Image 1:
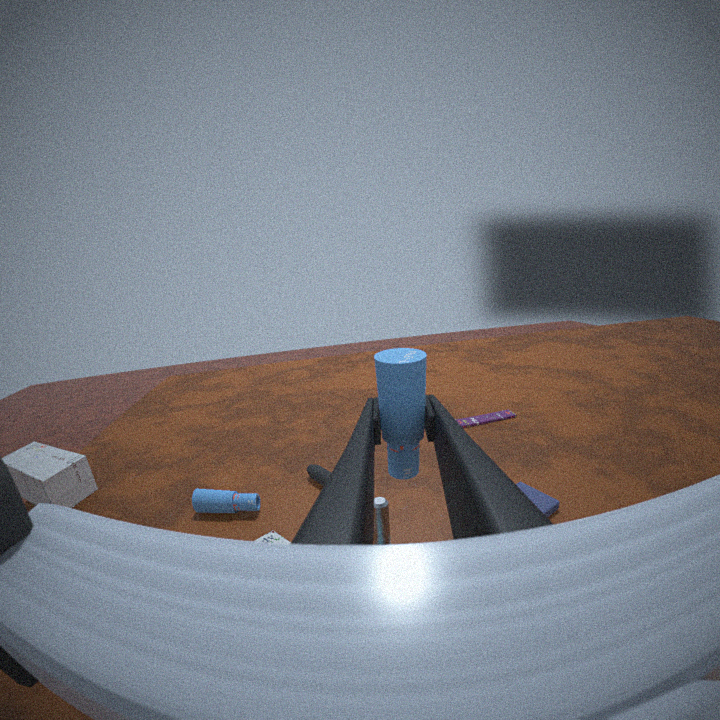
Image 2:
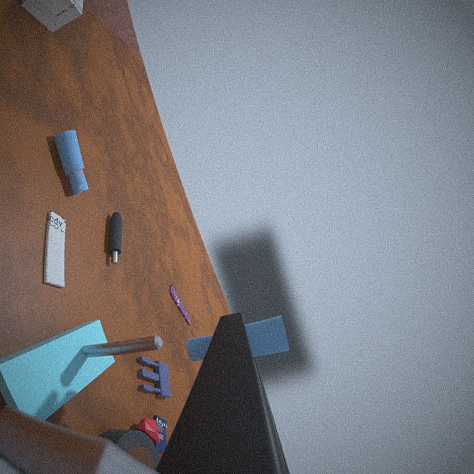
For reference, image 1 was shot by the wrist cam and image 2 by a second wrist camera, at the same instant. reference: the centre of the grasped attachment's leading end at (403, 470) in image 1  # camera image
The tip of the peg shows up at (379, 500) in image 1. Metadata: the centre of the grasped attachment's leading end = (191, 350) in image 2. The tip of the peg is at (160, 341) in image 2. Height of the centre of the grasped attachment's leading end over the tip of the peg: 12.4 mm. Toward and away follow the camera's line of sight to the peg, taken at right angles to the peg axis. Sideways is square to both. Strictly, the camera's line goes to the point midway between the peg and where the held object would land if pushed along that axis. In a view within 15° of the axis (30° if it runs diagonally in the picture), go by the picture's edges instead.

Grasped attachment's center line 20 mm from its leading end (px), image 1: (402, 425)
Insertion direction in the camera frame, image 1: [0.08, 0.97, 0.22]
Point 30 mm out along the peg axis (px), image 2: (219, 329)
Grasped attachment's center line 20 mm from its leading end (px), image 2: (230, 344)
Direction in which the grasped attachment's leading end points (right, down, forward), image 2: [-0.97, 0.24, 0.07]
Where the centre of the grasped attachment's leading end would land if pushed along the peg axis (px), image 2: (169, 354)
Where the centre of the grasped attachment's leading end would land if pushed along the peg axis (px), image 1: (404, 496)
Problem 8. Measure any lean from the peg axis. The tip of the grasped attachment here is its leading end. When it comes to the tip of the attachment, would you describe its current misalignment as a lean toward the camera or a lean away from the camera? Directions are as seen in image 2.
Away
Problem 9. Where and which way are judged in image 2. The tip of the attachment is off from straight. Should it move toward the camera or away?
toward
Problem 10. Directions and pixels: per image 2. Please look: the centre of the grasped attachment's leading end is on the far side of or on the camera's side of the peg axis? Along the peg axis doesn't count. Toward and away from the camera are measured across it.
Far side
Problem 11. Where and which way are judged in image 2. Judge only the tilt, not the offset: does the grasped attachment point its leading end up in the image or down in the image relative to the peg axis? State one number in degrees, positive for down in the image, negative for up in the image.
-4
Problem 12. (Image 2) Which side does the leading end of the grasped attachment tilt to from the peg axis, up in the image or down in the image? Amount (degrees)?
4 degrees up
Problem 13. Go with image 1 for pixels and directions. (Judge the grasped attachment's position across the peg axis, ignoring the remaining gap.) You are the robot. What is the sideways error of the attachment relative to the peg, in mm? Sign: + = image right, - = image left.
+10.1 mm
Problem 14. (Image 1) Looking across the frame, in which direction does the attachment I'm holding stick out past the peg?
To the right.
